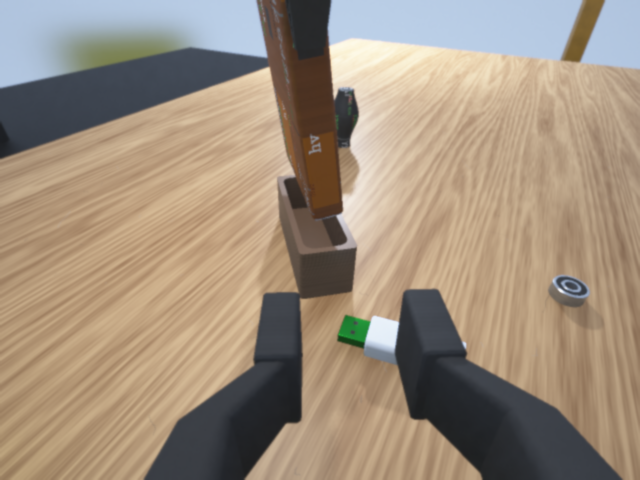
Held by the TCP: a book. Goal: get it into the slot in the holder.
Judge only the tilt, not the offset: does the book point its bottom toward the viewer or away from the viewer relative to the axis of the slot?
Away

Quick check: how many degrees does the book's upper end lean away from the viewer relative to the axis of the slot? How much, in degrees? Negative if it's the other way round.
-7

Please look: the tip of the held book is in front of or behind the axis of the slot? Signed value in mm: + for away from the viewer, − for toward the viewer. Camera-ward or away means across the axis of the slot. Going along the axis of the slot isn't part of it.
8.0

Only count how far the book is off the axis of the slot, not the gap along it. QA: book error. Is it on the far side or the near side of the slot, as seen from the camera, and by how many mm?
Far side, 8.0 mm

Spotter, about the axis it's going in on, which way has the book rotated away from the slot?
Counterclockwise

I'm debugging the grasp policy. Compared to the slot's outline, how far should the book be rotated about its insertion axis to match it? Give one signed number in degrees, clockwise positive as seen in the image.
2°

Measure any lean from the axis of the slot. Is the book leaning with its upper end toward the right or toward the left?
Its upper end is leaning toward the left.

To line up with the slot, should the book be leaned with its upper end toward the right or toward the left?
Its upper end should be leaned toward the right.

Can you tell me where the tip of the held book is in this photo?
(312, 181)

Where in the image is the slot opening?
(311, 206)

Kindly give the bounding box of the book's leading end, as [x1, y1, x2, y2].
[288, 150, 342, 221]

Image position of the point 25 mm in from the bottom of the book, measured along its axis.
(305, 138)

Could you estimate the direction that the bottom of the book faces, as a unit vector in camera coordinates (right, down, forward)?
[0.11, 0.71, 0.69]

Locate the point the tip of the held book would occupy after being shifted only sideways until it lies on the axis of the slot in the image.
(312, 189)

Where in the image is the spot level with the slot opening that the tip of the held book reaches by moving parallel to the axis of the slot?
(312, 199)

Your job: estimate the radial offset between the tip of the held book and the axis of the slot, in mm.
8.0 mm
